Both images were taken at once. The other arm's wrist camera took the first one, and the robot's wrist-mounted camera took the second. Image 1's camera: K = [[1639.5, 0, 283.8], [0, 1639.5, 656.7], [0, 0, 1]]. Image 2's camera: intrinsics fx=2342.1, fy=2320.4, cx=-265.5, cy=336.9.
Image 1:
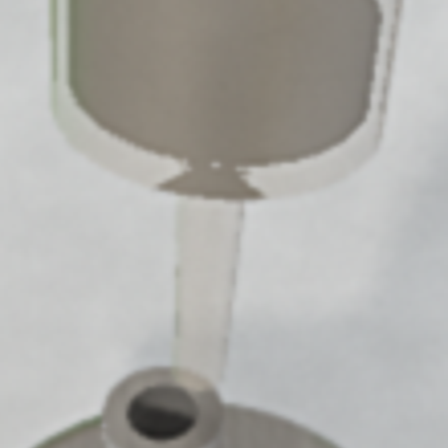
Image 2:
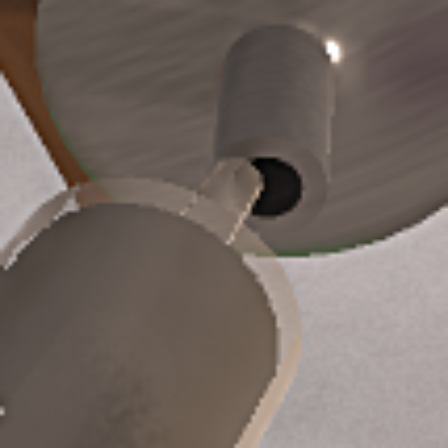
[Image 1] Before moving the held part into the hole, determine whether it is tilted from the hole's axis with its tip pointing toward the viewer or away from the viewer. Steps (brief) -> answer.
Tip at (198, 374)
20 mm back along its center line: (215, 151)
If it were straight, that would be at (185, 188)
The difference has a component of 40.1 px away from the viewer
At about 10.06 px/mm, that's 40.1 / 10.06 = 4.0 mm
Its rear end leans asin(4.0 / 20) = 12° that way, so its tip points toward the viewer
Answer: toward
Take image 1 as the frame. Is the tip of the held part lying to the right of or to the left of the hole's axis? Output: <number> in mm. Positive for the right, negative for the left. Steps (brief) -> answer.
Tip at (198, 374), hole at (162, 412)
Gap along the axis ≈ 3.2 mm
Pushed straight in, it lands at (200, 399)
Its miss has a component of 38.8 px to the right
Scale that way ≈ 12.17 px/mm
Offset = 38.8 / 12.17 = 3.2 mm
Answer: 3.2
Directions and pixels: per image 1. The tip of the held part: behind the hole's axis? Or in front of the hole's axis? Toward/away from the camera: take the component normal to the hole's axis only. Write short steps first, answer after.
Image 1: tip at (198, 374), hole at (162, 412)
Image 2: tip at (238, 179), hole at (266, 187)
Let g be the gap along the axis, d the offset away from image 1's camera, and s the offset to the right in image 1
s ≈ 3.2 mm
In image 1 it looks 2.8 mm out along the axis: 0.63 g + 0.78 d - 0.01 s = 2.8
In image 2 it looks -2.4 mm across the axis (right is positive): -0.89 d - 0.45 s = -2.4
Solving: g = 3.2 mm, d = 1.1 mm
Answer: behind
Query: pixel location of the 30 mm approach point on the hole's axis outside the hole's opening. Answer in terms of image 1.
(132, 126)
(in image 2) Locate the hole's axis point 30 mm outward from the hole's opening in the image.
(247, 385)
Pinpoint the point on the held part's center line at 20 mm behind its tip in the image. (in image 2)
(162, 294)
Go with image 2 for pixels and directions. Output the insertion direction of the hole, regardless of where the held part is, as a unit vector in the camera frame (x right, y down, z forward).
[0.23, -0.54, 0.81]
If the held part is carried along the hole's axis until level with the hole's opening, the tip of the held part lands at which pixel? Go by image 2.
(240, 161)
